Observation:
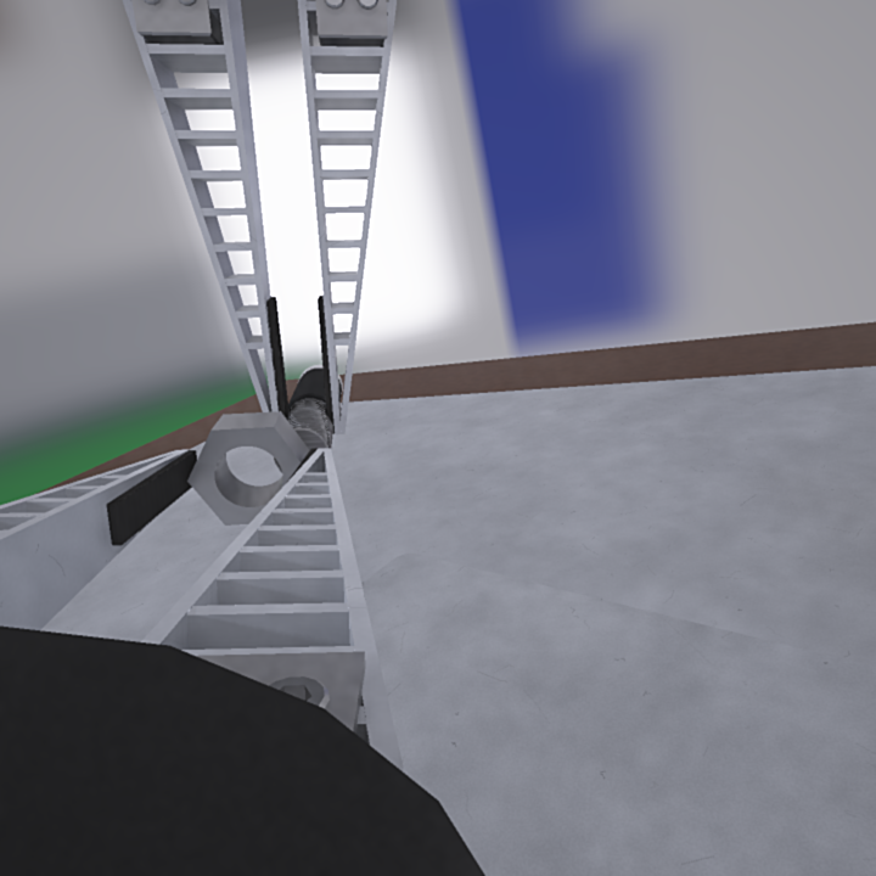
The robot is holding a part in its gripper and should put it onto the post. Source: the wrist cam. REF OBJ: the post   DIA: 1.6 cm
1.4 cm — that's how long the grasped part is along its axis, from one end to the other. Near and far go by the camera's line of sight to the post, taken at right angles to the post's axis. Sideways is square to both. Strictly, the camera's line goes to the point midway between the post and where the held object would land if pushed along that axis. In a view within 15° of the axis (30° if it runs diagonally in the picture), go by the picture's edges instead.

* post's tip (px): [301, 454]
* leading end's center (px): [257, 458]
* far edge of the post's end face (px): [292, 477]
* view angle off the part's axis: 23°
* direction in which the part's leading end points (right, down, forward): [-0.12, -0.32, 0.94]
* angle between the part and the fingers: 8°
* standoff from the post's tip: 3.5 mm
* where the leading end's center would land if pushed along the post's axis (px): [259, 453]

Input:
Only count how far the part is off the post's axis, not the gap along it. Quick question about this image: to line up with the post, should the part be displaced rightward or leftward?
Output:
It should be displaced rightward.

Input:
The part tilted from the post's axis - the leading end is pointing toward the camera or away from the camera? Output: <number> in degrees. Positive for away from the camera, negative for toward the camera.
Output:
-2
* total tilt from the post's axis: 2°
